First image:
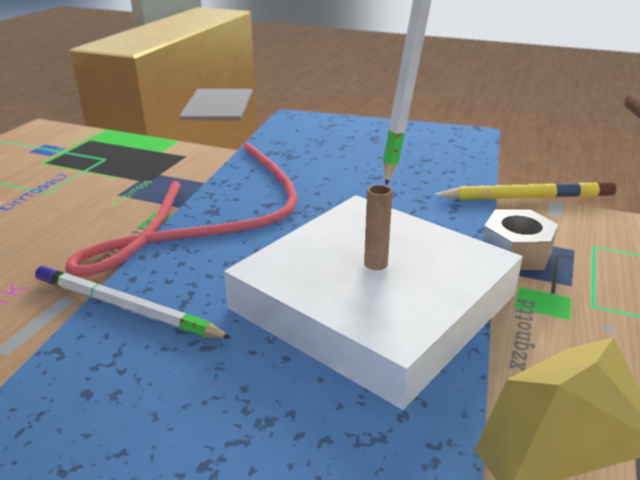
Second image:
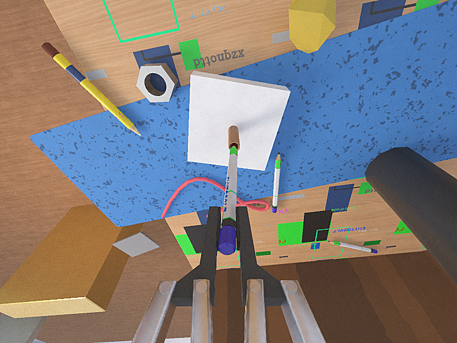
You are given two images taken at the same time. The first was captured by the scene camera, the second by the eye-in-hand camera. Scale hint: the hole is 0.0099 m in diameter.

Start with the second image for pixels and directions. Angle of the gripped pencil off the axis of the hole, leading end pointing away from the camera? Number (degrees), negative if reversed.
6
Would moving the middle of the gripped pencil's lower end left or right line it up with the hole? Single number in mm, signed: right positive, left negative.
0.2
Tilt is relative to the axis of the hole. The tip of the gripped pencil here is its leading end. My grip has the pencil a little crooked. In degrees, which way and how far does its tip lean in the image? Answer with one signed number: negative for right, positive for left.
-3°
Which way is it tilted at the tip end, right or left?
right
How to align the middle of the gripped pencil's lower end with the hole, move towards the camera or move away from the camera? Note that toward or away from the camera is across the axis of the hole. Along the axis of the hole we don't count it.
Away
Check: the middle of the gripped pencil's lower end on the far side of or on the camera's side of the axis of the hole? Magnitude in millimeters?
Camera's side, 3.2 mm
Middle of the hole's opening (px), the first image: (379, 189)
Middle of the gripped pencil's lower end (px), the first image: (386, 184)
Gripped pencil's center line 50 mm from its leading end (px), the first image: (405, 85)
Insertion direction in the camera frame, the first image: [0.00, 0.86, 0.52]
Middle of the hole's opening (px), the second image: (234, 146)
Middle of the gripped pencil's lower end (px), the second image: (233, 145)
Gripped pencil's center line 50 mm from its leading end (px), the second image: (232, 168)
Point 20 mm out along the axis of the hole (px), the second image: (234, 156)
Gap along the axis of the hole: 3.3 mm
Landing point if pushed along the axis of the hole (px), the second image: (233, 144)
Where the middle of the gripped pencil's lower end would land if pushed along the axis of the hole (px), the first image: (386, 190)
